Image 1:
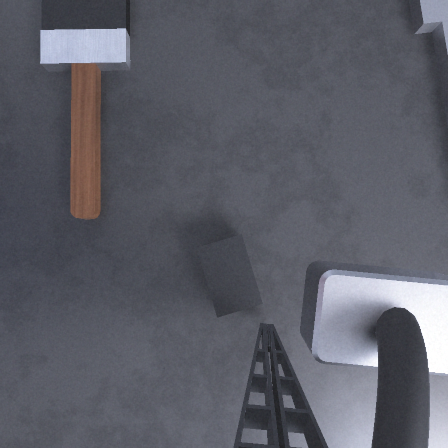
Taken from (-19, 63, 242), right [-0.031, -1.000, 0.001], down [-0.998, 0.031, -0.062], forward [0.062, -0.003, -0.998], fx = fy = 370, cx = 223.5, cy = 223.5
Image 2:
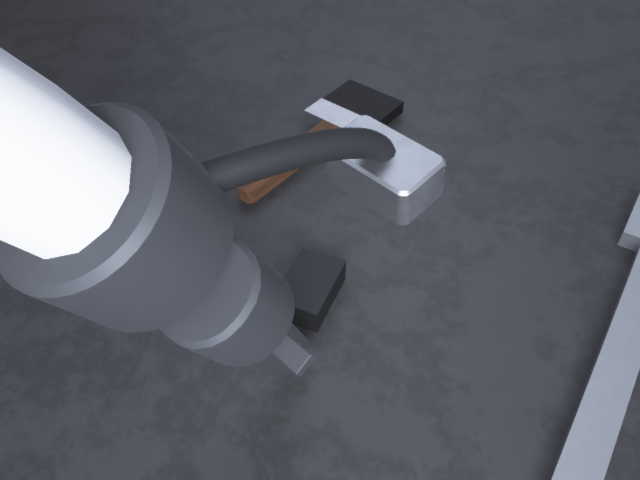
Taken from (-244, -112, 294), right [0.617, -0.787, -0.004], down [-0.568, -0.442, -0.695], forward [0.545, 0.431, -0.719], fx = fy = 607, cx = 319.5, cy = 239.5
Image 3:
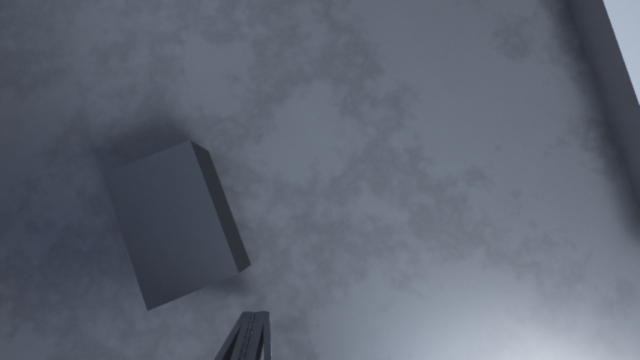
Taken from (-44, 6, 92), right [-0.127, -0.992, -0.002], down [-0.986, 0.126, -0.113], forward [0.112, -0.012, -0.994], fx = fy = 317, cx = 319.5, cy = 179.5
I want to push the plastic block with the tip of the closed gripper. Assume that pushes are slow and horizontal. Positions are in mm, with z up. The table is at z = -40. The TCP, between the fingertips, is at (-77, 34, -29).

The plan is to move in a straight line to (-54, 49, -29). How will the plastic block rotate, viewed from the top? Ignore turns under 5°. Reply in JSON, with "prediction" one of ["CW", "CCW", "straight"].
{"prediction": "straight"}

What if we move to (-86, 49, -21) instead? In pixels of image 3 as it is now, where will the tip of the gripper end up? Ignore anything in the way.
(210, 356)
